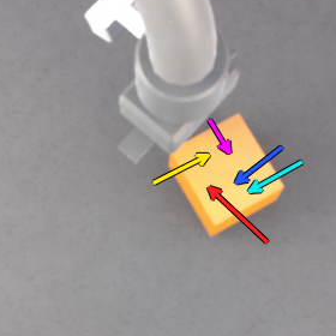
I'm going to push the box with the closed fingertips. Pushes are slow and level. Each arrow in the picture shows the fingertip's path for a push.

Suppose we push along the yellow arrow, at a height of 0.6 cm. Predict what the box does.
It slides, and turns clockwise by about 45° (seen from above).
